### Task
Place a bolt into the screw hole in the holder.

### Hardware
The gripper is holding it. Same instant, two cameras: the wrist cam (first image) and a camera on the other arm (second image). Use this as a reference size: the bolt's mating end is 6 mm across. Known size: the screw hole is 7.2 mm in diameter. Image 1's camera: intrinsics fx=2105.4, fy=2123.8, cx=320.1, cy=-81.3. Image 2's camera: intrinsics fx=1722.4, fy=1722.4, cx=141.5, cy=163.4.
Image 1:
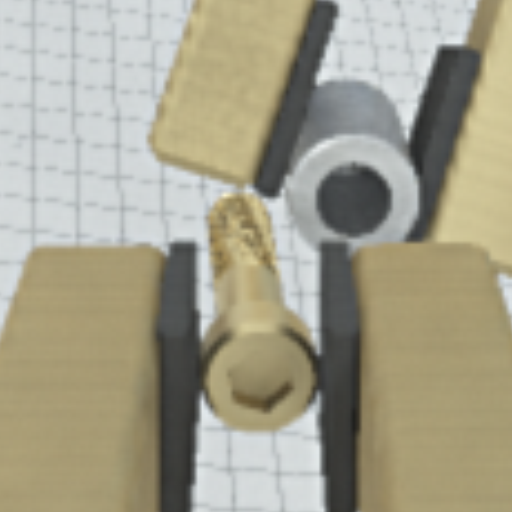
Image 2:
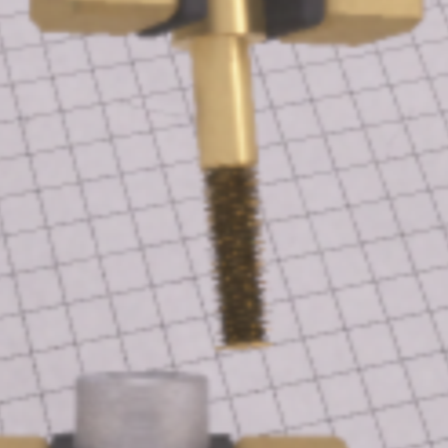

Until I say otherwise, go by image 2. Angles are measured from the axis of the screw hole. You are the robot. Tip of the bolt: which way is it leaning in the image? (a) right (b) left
a
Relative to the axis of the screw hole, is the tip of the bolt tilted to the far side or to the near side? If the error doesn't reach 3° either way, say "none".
none
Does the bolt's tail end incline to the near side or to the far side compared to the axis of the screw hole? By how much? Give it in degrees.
2° to the far side
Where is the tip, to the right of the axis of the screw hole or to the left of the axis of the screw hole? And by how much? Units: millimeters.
9.6 mm right
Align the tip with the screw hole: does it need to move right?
no
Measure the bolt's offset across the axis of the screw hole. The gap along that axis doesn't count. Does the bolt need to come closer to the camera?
Yes.
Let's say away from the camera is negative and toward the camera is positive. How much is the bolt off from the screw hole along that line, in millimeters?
-4.9 mm
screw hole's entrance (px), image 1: (353, 200)
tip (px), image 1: (238, 220)
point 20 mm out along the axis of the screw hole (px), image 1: (364, 269)
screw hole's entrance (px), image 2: (142, 374)
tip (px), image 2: (244, 348)
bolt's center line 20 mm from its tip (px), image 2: (227, 140)
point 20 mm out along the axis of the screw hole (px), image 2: (142, 159)
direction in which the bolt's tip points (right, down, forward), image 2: [0.08, 0.99, -0.10]
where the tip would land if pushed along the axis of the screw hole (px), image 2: (244, 371)
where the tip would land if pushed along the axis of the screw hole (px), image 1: (238, 213)
